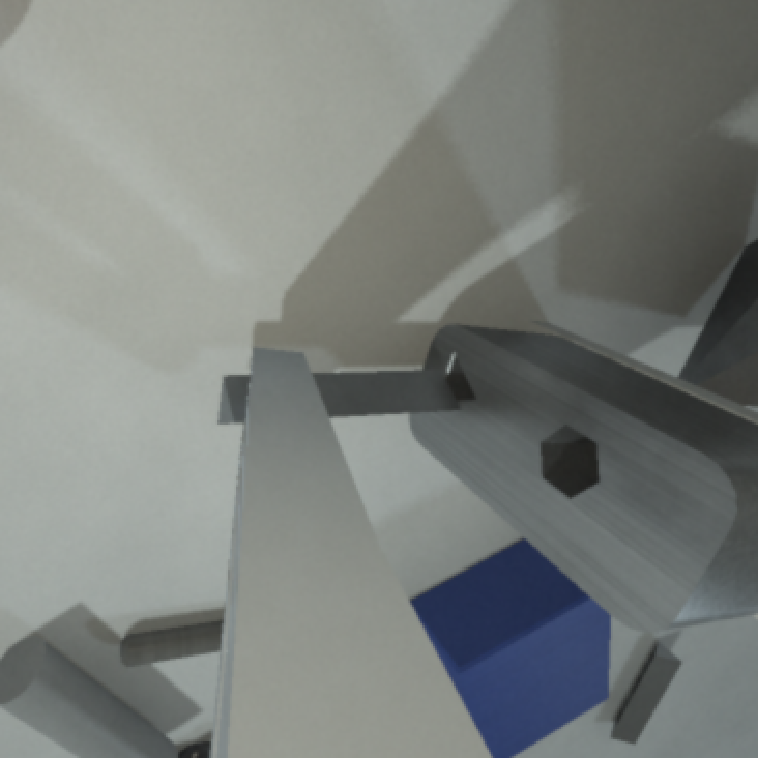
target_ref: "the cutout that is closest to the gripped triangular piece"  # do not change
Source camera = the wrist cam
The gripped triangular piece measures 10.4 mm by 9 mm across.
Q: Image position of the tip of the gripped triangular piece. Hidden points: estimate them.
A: (443, 397)
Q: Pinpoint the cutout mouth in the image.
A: (454, 384)
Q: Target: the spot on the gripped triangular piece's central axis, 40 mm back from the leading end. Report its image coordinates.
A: (270, 405)
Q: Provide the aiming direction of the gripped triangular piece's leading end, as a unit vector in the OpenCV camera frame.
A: [0.94, -0.02, 0.35]
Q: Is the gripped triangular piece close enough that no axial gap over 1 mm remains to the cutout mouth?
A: Yes
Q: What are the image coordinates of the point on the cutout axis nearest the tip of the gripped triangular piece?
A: (452, 384)
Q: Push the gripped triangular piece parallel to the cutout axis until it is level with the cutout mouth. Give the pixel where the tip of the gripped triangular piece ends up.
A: (445, 397)
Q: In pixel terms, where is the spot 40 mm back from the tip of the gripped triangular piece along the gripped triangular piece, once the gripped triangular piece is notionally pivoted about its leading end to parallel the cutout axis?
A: (273, 388)
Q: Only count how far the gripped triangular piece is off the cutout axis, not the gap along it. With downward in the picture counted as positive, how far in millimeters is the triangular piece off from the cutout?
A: +2.7 mm
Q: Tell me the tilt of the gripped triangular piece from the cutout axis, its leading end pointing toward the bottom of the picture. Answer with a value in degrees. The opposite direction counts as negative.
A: -5
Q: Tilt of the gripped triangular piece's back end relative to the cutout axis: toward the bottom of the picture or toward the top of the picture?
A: Down
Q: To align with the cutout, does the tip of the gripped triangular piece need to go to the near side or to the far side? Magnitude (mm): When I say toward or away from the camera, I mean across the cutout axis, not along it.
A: Near side, 2.7 mm
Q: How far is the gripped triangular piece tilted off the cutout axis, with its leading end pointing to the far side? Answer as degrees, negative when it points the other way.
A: -2
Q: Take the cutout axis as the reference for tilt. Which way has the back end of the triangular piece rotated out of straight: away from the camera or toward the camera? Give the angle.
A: Away from the camera, 2°
